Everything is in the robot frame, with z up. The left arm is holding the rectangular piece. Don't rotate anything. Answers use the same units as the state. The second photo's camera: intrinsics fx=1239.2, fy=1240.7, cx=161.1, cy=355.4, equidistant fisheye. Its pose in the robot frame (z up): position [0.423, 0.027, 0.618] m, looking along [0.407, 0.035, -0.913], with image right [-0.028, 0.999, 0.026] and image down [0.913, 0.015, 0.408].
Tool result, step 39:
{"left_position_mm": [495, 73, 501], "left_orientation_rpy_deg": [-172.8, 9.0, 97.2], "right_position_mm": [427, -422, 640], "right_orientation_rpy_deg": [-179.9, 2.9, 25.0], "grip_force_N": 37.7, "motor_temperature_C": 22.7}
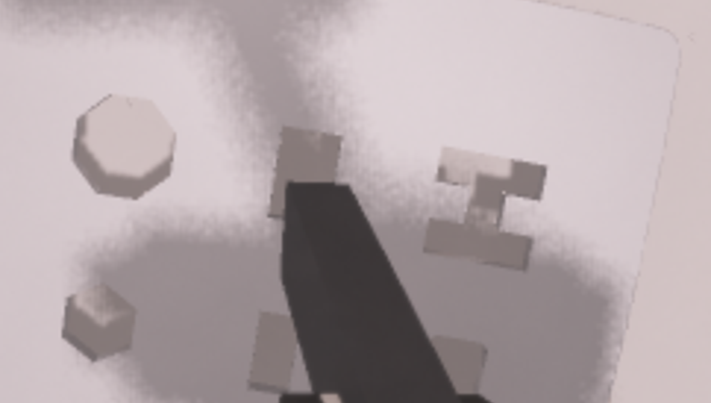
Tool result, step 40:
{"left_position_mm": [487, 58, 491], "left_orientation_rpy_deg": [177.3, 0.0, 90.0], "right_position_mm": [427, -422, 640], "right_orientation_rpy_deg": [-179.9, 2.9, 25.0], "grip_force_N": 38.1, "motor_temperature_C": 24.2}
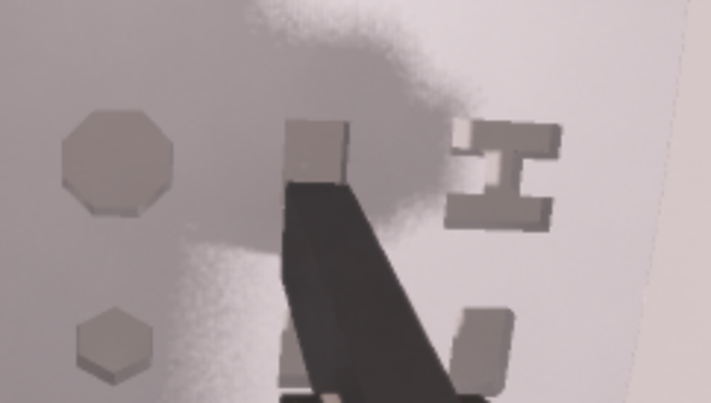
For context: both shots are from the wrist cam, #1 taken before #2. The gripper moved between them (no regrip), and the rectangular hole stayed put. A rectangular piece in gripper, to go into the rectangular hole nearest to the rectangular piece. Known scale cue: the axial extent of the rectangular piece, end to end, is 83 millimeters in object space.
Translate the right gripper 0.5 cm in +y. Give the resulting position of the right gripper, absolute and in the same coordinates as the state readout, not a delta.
[427, -417, 640]
